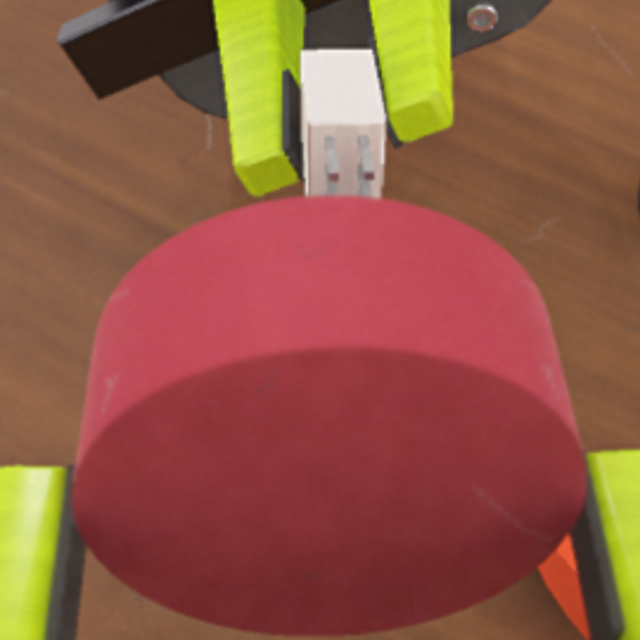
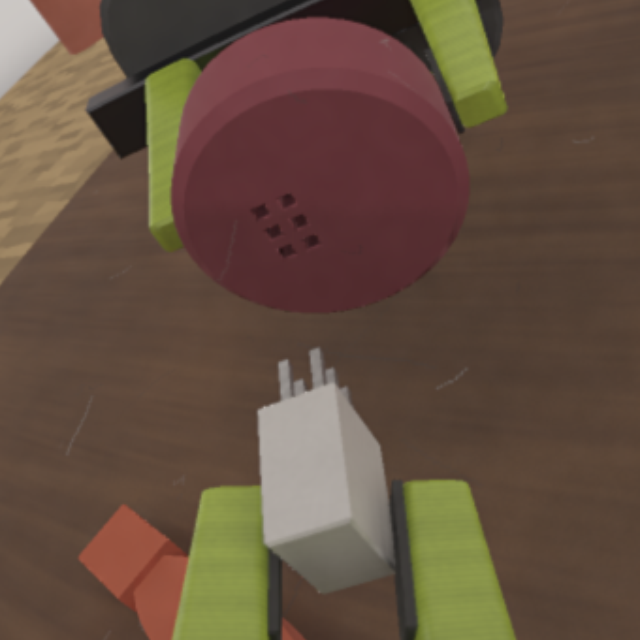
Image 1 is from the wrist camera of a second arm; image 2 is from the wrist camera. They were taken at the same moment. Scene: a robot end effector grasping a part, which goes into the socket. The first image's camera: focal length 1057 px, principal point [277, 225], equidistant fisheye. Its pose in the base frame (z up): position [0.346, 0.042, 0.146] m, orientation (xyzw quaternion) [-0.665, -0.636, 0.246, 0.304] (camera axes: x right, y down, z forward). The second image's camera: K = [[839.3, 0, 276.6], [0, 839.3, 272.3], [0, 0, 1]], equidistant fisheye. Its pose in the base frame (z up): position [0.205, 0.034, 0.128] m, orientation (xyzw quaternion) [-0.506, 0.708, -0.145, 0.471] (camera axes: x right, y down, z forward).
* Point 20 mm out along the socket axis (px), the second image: [292, 342]
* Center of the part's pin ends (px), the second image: [315, 377]
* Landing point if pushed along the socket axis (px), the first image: [367, 380]
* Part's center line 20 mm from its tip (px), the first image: [336, 99]
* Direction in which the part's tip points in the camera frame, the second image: [-0.05, -0.66, 0.75]
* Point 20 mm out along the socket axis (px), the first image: [365, 203]
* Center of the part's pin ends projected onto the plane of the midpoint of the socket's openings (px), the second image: [305, 240]
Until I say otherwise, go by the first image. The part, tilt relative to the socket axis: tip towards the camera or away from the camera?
Towards
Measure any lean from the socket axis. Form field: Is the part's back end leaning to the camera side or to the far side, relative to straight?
The back end leans 1.8° to the far side.
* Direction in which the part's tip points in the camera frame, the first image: [0.02, 0.63, -0.78]
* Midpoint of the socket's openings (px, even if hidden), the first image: [382, 357]
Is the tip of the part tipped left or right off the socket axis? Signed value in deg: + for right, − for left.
1.2
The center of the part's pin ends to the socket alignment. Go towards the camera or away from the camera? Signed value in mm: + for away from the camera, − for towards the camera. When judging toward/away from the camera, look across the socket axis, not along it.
-2.7
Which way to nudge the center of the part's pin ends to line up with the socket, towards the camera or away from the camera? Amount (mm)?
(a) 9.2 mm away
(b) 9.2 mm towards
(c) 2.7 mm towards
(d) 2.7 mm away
c
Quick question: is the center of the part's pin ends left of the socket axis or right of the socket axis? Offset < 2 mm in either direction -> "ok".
ok
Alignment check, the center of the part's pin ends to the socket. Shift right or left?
Right
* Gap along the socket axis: 23.2 mm
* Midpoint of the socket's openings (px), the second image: [286, 227]
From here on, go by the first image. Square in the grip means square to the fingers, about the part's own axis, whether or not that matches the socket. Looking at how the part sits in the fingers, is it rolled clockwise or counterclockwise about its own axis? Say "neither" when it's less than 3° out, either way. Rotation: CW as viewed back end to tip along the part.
Counterclockwise
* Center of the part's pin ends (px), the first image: [350, 204]
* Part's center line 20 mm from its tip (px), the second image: [333, 544]
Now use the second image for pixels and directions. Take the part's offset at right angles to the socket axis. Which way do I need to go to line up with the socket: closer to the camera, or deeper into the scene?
Closer to the camera.
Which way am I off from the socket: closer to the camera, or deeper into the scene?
Deeper into the scene.
